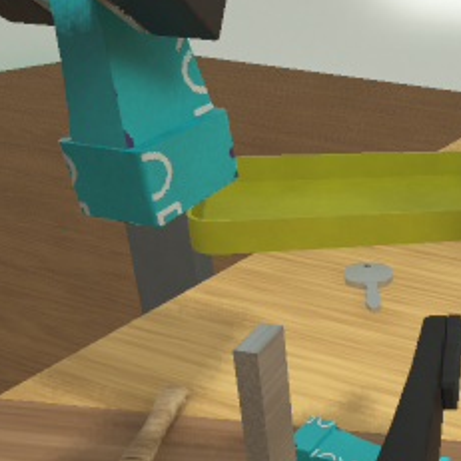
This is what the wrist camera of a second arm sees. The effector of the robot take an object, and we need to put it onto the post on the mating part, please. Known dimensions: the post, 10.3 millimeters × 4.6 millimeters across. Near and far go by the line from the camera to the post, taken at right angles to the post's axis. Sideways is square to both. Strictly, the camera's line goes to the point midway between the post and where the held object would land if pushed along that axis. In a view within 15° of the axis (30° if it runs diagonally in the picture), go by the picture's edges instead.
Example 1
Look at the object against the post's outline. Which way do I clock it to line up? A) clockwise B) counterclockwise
B
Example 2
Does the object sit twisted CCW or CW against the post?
It sits twisted 7° CW.
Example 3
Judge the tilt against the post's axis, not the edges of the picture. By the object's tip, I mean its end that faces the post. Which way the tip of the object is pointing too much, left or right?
It points too much to the right.
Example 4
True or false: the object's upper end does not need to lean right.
false
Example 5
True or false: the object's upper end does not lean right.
true
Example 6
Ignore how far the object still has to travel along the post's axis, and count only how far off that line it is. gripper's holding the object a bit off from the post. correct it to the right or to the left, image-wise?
to the right
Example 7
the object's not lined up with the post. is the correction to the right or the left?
to the right
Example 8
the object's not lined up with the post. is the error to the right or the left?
to the left
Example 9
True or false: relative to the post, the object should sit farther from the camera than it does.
True
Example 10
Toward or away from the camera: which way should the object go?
Away from the camera
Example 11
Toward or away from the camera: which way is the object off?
Toward the camera
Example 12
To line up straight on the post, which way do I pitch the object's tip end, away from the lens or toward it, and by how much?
Toward the lens, 4°
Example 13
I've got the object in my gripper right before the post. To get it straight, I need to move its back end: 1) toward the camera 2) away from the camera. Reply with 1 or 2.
2
